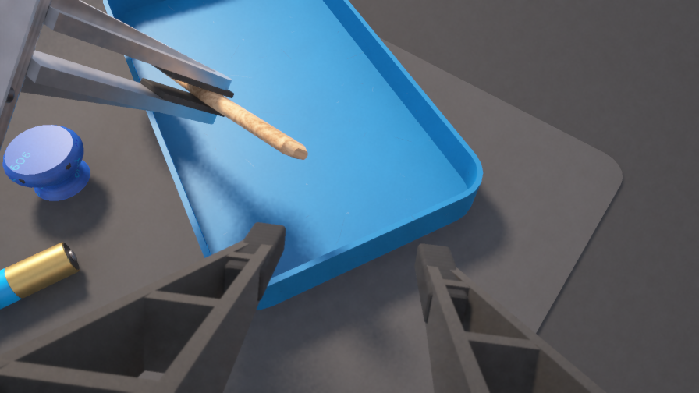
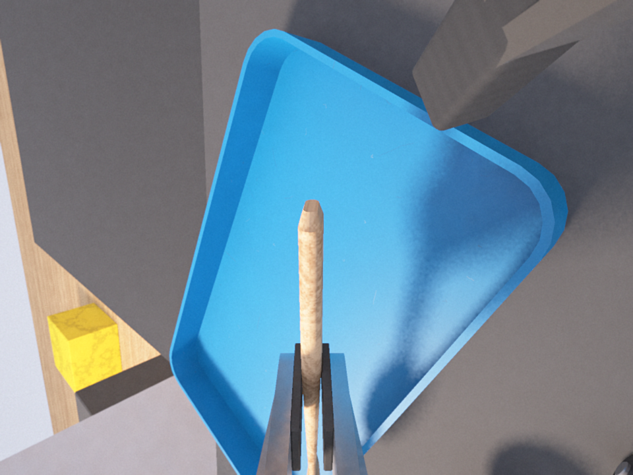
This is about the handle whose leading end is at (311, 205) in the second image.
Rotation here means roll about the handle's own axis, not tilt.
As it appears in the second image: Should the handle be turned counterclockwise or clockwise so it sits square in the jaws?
counterclockwise
